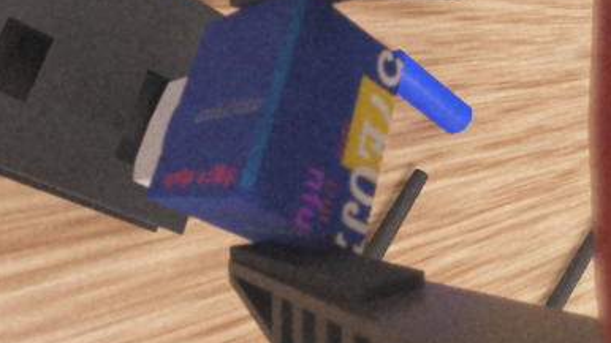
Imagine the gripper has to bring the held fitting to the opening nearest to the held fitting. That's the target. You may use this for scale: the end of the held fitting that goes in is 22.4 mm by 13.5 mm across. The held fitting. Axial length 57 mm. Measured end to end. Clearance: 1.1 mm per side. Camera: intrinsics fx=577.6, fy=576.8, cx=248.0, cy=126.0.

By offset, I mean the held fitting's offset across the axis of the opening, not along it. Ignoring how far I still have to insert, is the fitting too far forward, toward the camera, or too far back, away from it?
It's too far forward.
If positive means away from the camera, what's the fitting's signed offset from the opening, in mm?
-9 mm
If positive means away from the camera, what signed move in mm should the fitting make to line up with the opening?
+9 mm
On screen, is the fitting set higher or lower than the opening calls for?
lower
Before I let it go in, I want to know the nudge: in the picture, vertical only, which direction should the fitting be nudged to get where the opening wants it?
Up
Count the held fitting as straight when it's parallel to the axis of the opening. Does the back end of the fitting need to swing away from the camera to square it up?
No
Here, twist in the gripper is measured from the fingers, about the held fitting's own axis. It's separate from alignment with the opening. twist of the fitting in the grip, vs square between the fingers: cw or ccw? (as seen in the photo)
cw
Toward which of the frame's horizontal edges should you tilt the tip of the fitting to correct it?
Toward the bottom edge
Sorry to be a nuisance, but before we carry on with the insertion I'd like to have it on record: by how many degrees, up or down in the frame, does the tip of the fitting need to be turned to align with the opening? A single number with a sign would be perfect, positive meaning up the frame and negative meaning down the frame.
-3°
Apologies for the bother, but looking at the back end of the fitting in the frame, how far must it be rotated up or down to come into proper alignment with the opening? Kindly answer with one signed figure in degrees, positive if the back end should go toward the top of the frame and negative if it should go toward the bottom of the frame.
+3°
